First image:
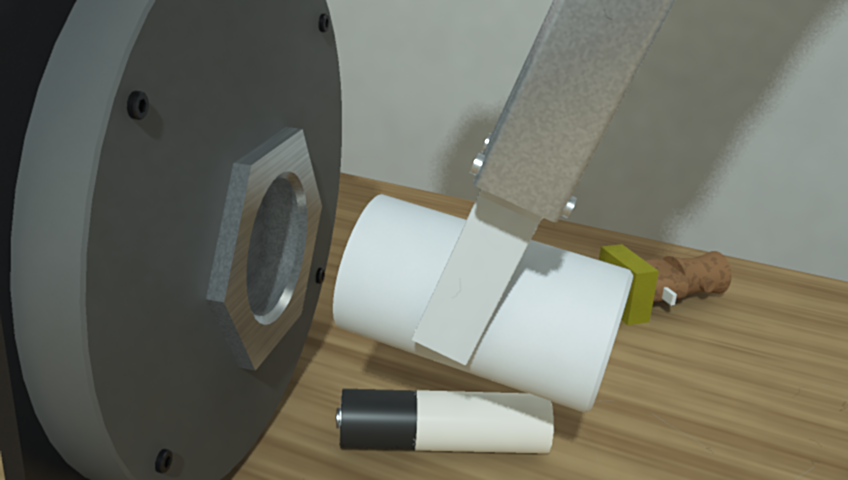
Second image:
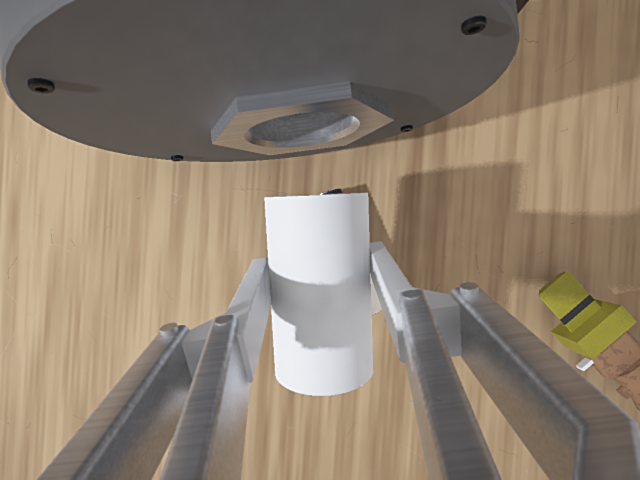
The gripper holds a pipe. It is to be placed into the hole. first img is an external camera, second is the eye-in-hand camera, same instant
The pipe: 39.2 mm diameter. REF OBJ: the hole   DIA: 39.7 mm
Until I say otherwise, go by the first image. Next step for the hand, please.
Tilt the pipe's rear end 8.3° toward the top of the picture, pivoting on its tip. Shift the pipe 2.7 mm nearer to the camera. Then push it straight in.
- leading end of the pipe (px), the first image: (363, 261)
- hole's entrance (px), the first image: (279, 248)
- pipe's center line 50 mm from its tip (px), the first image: (534, 317)
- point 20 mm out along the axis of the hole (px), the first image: (346, 259)
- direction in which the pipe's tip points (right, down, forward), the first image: [-0.93, -0.29, 0.21]
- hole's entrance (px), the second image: (302, 132)
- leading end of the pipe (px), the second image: (316, 195)
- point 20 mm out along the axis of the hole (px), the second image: (308, 184)
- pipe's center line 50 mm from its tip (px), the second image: (322, 321)
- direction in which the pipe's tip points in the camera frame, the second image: [-0.05, -0.99, -0.13]
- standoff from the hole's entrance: 24.0 mm
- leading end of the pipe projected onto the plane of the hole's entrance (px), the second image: (308, 132)
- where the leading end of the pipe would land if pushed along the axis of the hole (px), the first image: (282, 248)
